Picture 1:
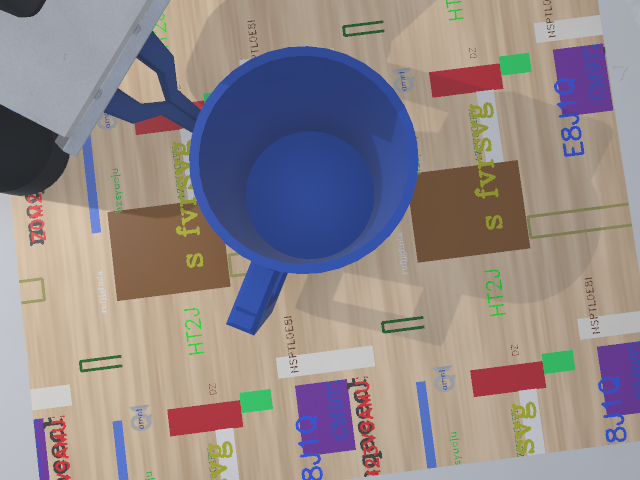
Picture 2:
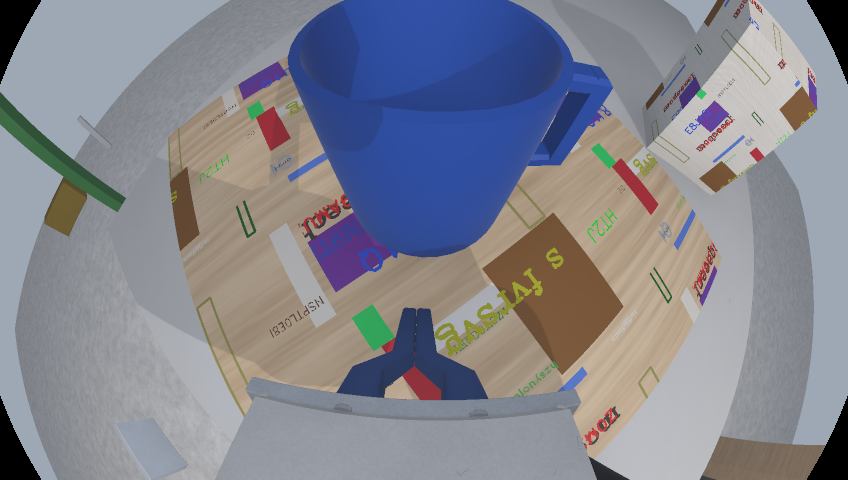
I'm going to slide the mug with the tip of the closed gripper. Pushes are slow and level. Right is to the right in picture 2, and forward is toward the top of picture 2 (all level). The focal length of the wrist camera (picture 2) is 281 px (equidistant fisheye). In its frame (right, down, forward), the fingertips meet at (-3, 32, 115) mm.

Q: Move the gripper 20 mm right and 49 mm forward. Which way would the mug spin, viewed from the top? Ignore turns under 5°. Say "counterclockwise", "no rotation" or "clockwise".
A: counterclockwise

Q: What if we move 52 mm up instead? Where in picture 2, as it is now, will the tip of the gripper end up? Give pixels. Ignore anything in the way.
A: (413, 302)
